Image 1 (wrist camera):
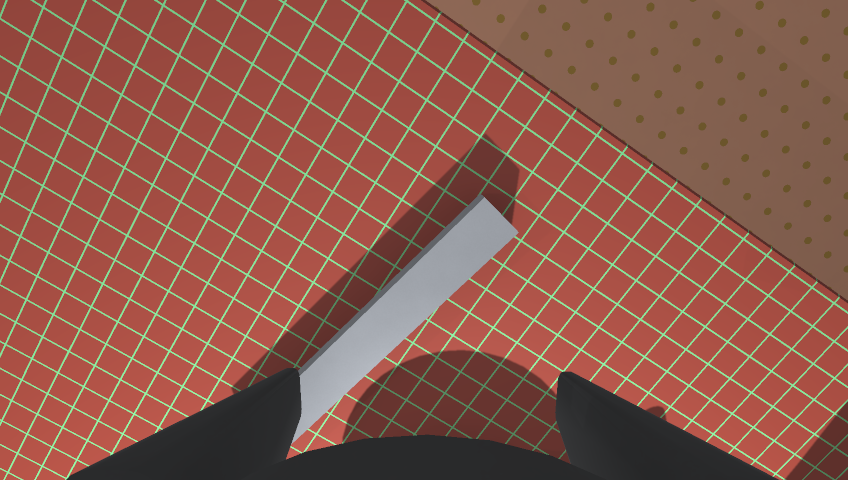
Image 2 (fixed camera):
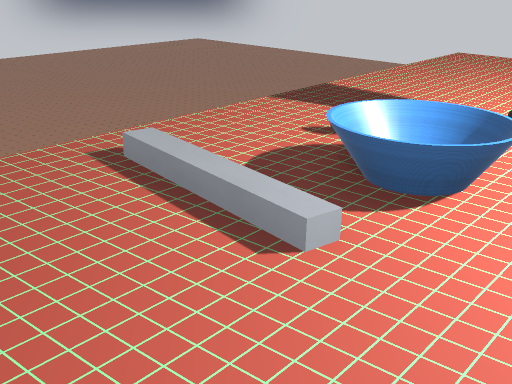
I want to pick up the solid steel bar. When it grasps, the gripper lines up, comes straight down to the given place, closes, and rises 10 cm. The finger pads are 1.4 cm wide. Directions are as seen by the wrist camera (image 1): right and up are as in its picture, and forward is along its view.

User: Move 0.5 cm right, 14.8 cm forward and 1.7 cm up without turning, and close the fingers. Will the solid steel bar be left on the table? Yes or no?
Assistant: Yes

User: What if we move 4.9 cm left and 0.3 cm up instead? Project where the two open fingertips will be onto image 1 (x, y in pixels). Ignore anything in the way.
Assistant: (105, 379) and (360, 382)

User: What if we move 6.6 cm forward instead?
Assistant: (348, 332) and (504, 334)

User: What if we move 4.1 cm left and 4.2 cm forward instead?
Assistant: (220, 348) and (401, 350)

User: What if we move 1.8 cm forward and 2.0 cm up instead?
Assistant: (318, 303) and (536, 305)

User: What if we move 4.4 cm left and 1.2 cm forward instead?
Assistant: (157, 375) and (384, 378)

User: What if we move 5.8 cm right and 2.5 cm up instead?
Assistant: (531, 294) and (789, 297)

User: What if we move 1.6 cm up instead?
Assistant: (300, 330) and (556, 333)
